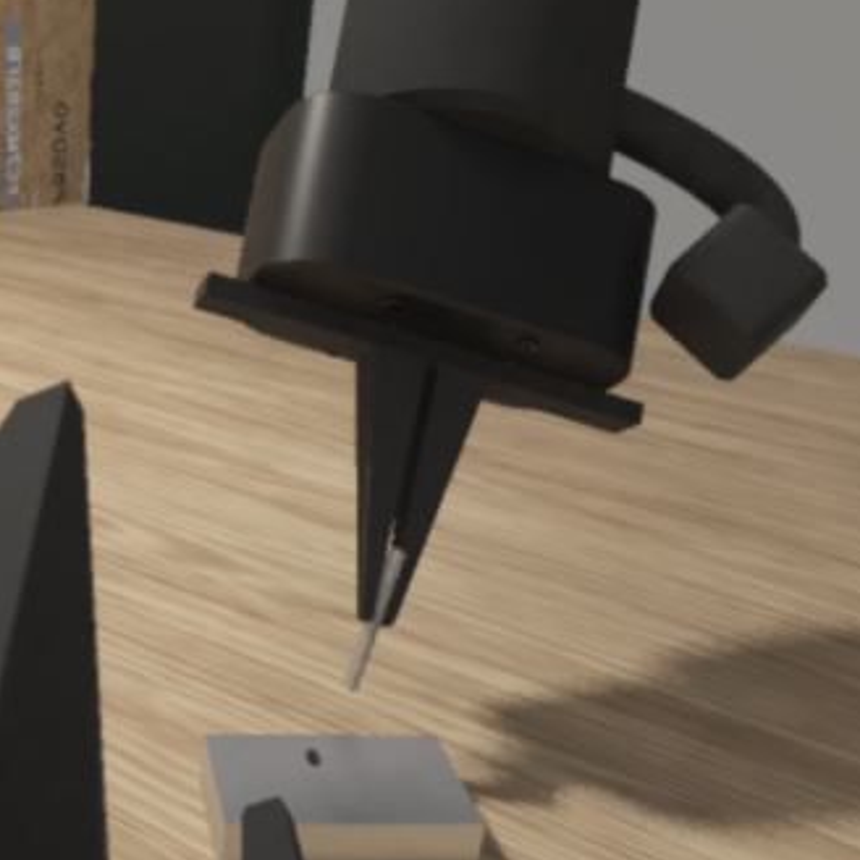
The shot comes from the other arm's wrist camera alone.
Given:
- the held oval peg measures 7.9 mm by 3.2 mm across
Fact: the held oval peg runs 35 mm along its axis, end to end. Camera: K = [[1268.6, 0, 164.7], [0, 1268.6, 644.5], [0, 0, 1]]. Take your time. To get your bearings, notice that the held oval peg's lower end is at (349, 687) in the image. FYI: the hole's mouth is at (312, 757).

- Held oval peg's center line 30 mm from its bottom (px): (390, 571)

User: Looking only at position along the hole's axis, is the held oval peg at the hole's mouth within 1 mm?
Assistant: No
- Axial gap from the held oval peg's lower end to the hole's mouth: 7.9 mm
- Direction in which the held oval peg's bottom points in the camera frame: [-0.28, 0.92, 0.28]

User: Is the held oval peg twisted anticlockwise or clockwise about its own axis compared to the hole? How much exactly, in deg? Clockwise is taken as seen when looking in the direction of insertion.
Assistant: Can't tell exactly from this view: probably between 9° clockwise and 26° anticlockwise. I'd look again from closer, or from another side.
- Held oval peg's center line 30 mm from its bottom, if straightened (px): (365, 574)

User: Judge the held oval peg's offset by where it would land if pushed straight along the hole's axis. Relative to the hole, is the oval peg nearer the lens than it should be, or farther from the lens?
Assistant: Farther

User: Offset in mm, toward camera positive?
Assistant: -22.1 mm

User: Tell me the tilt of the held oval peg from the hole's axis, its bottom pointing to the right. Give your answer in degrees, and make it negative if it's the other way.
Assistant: -11

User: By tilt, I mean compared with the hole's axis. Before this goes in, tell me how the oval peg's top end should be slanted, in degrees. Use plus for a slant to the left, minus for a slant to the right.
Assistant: +11°

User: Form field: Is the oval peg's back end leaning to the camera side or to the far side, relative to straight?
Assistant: The back end leans 12° to the far side.
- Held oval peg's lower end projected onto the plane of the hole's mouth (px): (345, 715)
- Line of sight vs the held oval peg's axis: 75°

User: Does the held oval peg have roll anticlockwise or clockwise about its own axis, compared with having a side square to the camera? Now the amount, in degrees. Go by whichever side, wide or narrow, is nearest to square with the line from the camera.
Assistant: Hard to tell from this view: somewhere between 14° anticlockwise and 50° anticlockwise. A closer look or another angle would help.
